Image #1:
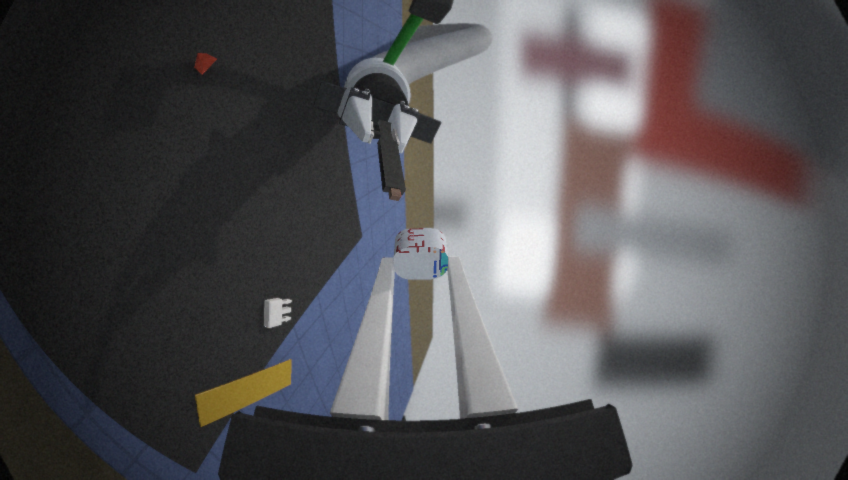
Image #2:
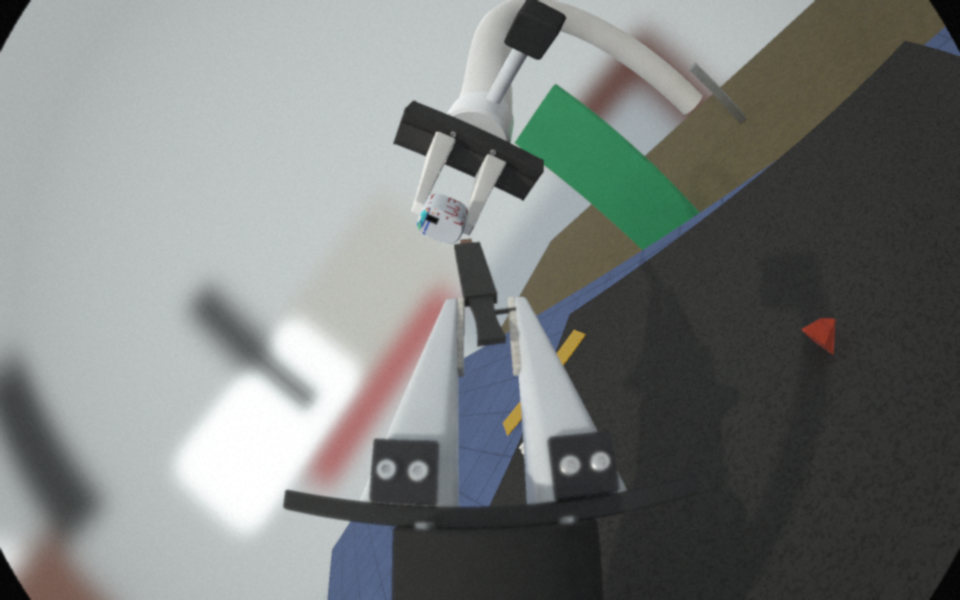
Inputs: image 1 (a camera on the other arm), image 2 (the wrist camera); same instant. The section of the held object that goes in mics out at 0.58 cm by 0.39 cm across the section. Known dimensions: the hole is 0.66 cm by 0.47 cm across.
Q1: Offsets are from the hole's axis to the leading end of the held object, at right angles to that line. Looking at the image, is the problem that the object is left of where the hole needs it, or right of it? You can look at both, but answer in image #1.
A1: It's left of it.
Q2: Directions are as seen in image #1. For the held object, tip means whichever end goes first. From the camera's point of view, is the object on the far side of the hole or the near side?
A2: The near side
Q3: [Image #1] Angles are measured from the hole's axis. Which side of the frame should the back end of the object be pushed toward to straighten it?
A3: Right
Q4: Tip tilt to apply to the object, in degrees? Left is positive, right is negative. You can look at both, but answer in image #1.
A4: +9°
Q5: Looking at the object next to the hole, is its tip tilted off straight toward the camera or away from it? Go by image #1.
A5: Its tip is tilted off away from the camera.
